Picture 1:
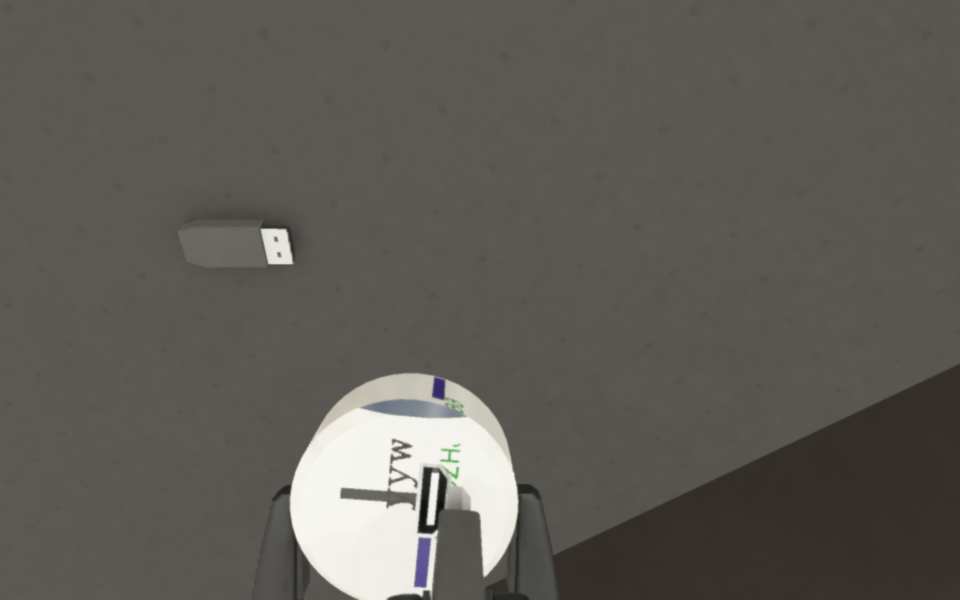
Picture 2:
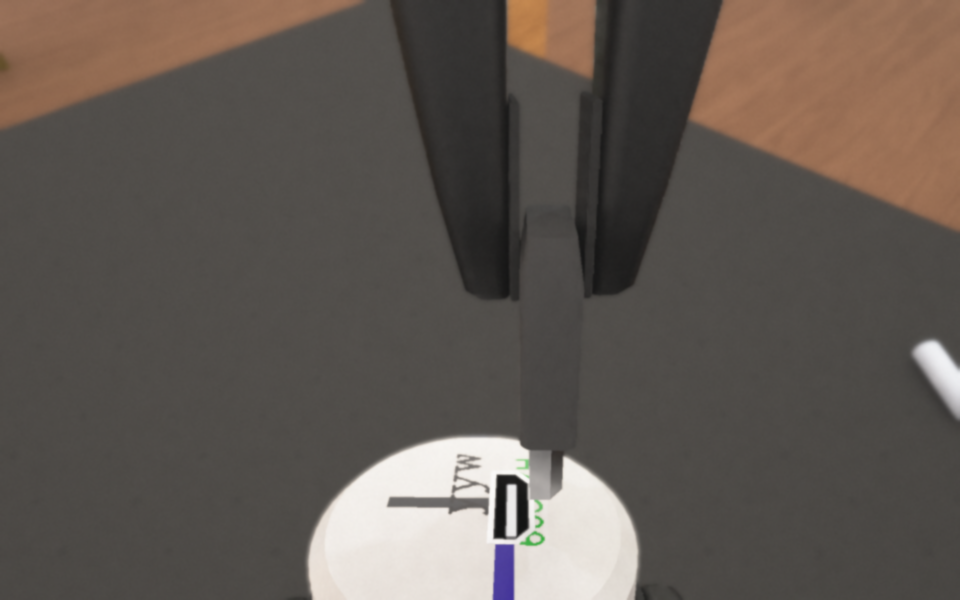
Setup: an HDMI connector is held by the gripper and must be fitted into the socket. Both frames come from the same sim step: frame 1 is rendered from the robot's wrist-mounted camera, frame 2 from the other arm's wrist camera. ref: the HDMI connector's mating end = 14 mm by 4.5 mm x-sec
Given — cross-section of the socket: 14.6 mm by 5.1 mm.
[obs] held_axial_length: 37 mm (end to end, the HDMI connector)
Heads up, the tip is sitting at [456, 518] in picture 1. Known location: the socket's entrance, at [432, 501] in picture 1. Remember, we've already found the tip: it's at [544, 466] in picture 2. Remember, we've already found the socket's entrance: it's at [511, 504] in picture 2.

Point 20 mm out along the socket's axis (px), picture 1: [428, 559]
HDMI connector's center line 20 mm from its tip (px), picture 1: [455, 591]
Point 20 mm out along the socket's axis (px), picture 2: [511, 384]
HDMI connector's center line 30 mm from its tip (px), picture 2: [548, 274]
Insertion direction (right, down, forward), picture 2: [0.02, 0.93, 0.37]
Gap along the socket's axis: 6.6 mm
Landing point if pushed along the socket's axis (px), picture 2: [543, 503]
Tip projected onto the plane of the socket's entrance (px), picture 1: [456, 501]
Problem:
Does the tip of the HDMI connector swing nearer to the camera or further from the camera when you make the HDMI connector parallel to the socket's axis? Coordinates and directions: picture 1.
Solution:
Further
